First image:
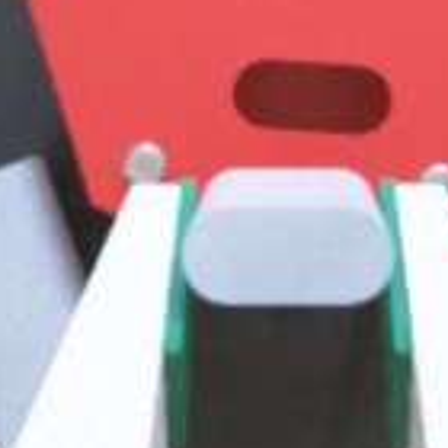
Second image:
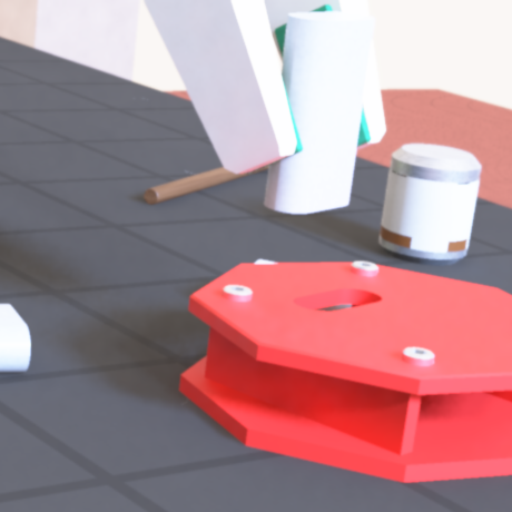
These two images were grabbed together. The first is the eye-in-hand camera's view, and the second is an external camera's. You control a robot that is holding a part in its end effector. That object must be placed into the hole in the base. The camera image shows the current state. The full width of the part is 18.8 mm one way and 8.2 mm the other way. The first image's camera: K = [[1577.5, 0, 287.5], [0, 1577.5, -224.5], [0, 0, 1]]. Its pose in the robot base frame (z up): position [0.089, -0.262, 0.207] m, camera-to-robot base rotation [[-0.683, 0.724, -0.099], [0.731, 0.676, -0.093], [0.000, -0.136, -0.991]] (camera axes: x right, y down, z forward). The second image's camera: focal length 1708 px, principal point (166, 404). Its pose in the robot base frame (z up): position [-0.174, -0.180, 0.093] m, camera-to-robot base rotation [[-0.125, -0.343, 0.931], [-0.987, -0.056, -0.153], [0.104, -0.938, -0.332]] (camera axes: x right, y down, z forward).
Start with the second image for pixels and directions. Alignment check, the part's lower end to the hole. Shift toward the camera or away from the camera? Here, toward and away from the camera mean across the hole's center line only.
toward
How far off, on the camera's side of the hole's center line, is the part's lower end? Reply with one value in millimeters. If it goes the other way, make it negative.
-8.3
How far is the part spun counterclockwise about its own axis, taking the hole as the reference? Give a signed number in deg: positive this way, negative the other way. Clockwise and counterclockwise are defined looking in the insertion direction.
4
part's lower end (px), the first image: (288, 207)
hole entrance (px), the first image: (312, 98)
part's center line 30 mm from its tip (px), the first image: (288, 252)
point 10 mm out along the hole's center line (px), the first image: (313, 104)
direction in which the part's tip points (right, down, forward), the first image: [0.00, 0.14, 0.99]
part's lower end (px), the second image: (306, 203)
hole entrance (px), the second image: (338, 299)
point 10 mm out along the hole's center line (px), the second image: (346, 242)
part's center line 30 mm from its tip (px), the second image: (330, 25)
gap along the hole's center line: 13.7 mm
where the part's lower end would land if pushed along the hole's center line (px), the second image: (296, 281)
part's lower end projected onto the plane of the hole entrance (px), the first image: (288, 191)
